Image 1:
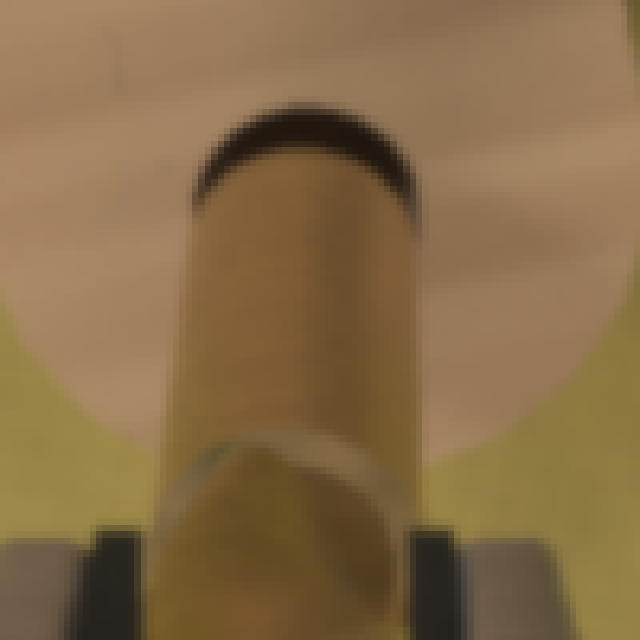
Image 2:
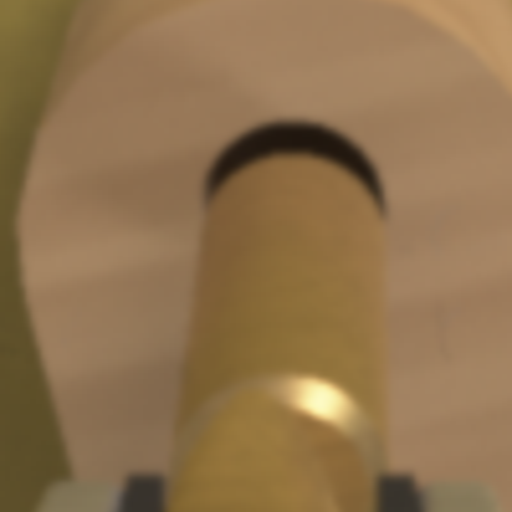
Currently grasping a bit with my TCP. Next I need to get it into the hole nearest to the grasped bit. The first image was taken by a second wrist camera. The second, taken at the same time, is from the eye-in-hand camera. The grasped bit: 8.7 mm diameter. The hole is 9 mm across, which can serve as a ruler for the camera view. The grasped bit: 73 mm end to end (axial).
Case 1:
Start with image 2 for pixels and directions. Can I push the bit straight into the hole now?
Yes. It's lined up and straight, so slide it straight in.
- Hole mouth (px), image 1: [306, 218]
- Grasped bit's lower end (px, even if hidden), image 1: [302, 254]
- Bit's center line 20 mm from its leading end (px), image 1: [292, 430]
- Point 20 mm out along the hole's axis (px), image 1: [298, 385]
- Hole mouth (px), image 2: [292, 209]
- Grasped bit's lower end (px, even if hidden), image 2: [293, 238]
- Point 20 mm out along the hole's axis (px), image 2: [285, 342]
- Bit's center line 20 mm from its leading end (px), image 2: [285, 378]
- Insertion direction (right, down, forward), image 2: [0.00, -0.30, 0.96]
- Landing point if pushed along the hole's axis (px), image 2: [295, 210]
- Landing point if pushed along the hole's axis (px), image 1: [304, 217]
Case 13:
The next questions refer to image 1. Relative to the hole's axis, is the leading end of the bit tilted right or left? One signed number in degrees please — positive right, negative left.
0
